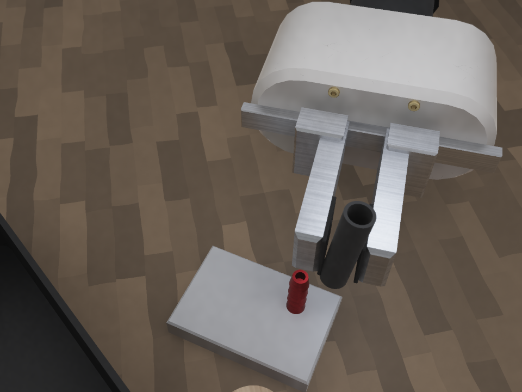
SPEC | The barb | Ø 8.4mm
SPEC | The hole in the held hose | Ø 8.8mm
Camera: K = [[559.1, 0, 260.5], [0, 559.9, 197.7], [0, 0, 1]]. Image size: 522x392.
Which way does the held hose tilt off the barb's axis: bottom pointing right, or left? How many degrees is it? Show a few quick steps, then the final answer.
Bottom at [333, 276]
30 mm back along its center line: [351, 235]
If it were straight, that would be at [344, 233]
The difference has a component of 7.0 px right
At about 2.85 px/mm, that's 7.0 / 2.85 = 2.5 mm
Its upper end leans asin(2.5 / 30) = 5° that way, so its bottom points left
Answer: left, 5°
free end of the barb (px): [300, 276]
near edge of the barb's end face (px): [298, 283]
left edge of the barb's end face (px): [292, 274]
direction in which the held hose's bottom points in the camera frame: [-0.11, 0.60, 0.79]
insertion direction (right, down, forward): [-0.03, 0.62, 0.78]
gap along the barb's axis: 5.0 mm
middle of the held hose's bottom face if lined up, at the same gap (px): [301, 270]
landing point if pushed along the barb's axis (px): [331, 283]
